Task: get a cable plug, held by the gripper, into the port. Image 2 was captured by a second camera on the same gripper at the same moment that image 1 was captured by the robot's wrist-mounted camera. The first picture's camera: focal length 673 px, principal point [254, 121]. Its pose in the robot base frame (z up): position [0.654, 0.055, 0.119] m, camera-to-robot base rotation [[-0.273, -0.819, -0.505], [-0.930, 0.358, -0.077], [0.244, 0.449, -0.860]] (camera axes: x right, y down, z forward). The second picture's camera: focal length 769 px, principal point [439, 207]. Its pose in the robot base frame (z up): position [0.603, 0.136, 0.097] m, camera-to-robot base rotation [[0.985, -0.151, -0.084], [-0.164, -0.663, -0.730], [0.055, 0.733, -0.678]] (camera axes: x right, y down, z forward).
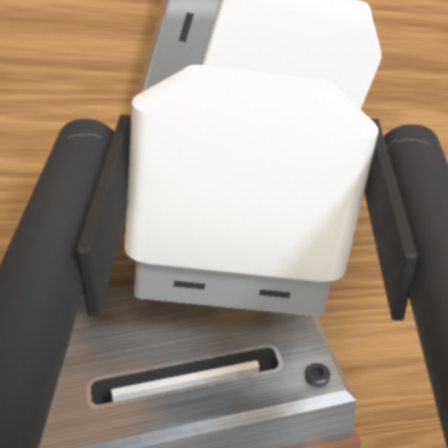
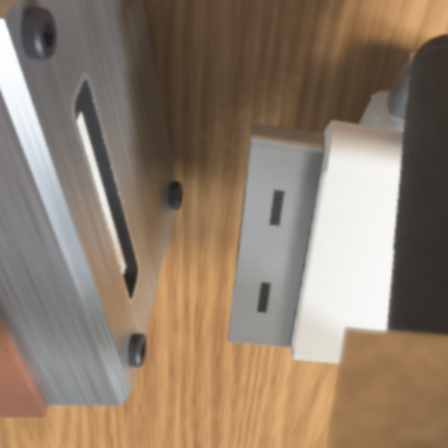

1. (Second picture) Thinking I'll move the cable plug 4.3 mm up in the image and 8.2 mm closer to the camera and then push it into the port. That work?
Not yet. Swing the cable plug's back end 5.2° up in the image and 5.7° closer to the camera, pivoting on its leading end. Turn it 14.3° counterclockwise, as seen from its back end. Then make that move, and guide it straight in.
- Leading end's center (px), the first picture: [229, 298]
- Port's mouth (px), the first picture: [186, 374]
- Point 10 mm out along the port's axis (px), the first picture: [183, 335]
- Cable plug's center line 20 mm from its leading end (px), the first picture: [243, 206]
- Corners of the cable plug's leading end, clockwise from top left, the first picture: [137, 280], [321, 298], [324, 317], [132, 298]
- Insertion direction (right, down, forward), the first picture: [0.00, 0.89, 0.46]
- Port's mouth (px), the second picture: [110, 201]
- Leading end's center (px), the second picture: [239, 239]
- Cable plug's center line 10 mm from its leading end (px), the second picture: [313, 248]
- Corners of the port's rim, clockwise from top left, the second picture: [86, 74], [139, 271], [130, 303], [72, 107]
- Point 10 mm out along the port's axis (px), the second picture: [194, 205]
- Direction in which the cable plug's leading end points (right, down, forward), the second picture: [-0.97, -0.13, -0.22]
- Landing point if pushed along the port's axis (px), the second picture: [127, 235]
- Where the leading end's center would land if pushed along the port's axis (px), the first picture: [231, 356]
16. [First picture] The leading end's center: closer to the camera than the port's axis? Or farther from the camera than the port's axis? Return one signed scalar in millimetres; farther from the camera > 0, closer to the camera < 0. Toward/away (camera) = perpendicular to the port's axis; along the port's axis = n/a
3.5
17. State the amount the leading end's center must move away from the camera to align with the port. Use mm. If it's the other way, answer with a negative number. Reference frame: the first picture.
-3.5
